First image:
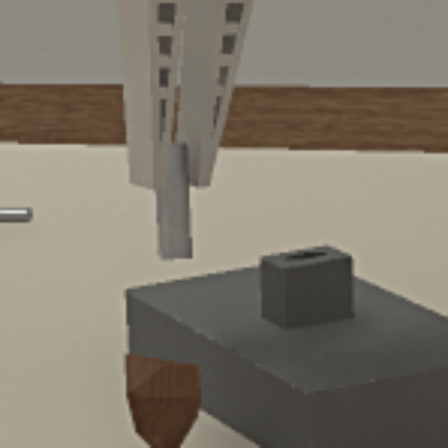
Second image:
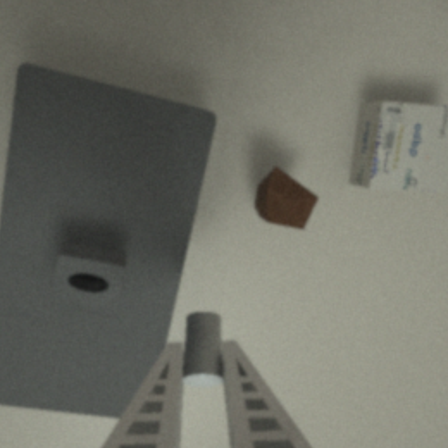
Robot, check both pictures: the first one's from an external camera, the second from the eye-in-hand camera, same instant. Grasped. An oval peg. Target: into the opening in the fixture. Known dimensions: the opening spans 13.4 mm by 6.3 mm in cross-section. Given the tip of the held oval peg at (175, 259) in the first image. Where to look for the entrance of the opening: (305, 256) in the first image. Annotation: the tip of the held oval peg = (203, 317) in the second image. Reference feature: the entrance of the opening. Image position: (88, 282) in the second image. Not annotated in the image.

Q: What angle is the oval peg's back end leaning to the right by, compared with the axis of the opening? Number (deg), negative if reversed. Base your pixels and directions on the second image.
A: -10
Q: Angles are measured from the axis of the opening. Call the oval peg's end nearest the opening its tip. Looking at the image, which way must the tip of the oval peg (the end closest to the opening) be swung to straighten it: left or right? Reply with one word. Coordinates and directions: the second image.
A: left
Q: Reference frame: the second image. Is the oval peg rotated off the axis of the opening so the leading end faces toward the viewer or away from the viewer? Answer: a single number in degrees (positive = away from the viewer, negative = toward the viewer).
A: -11
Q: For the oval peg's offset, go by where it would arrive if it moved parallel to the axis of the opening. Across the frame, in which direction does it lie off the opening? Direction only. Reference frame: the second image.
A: right
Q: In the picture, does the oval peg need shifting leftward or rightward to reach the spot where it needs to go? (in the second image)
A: It needs shifting leftward.
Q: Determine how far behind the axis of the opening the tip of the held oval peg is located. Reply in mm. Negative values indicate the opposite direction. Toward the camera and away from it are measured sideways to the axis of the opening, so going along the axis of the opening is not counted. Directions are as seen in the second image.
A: 16.1
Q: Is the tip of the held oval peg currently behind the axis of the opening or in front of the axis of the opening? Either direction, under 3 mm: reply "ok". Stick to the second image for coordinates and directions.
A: Behind
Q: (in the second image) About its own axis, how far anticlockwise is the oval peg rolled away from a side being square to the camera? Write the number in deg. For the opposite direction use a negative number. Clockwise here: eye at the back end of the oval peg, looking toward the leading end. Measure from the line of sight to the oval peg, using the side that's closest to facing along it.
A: 1
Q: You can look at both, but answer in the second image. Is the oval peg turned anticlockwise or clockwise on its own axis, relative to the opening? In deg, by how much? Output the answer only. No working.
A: Anticlockwise, 14°
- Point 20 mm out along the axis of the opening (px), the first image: (303, 188)
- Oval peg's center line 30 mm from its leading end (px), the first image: (170, 153)
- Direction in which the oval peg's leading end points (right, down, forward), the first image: [0.06, 1.00, 0.06]
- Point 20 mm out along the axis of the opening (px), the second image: (84, 303)
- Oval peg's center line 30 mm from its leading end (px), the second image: (202, 374)
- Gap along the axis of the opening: 4.7 mm
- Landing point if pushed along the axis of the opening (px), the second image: (201, 312)
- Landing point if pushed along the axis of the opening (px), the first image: (176, 275)
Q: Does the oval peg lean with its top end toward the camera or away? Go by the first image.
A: away
